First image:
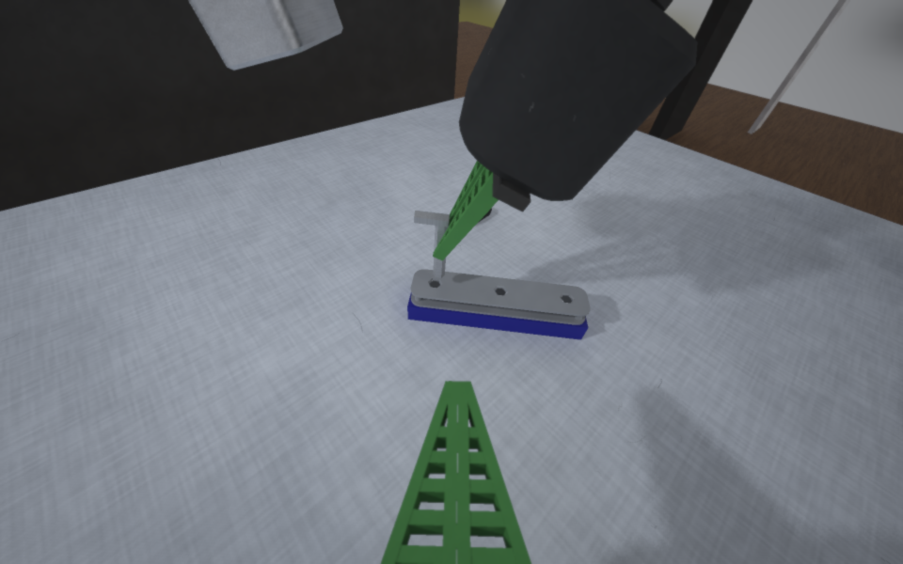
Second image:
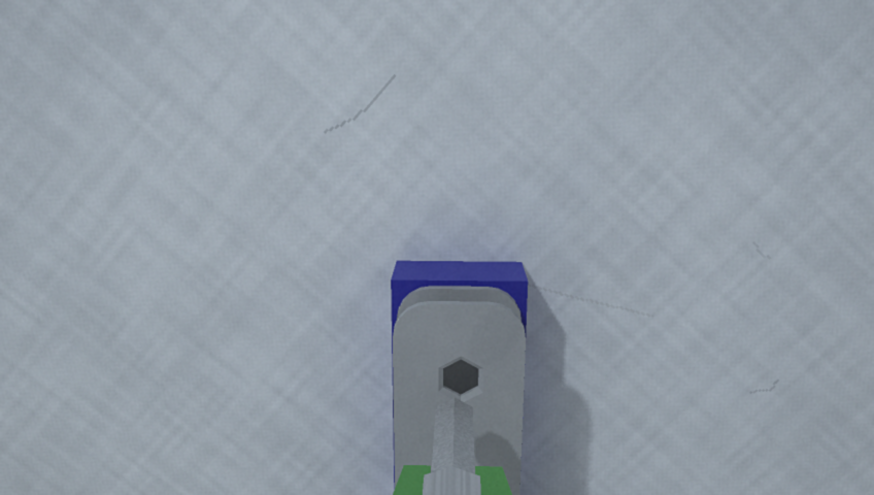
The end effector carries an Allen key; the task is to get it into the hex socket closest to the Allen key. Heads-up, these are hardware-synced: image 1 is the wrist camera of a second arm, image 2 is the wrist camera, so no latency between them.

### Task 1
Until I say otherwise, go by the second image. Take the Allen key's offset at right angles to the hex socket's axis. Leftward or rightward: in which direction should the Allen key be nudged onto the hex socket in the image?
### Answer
Rightward
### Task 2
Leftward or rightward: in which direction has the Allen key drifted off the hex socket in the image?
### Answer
Leftward
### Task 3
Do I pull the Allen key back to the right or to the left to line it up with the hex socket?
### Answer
right
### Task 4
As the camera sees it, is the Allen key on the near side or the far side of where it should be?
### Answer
the far side
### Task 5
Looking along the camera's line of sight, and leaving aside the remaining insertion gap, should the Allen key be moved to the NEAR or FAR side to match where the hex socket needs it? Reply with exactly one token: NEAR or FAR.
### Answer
NEAR
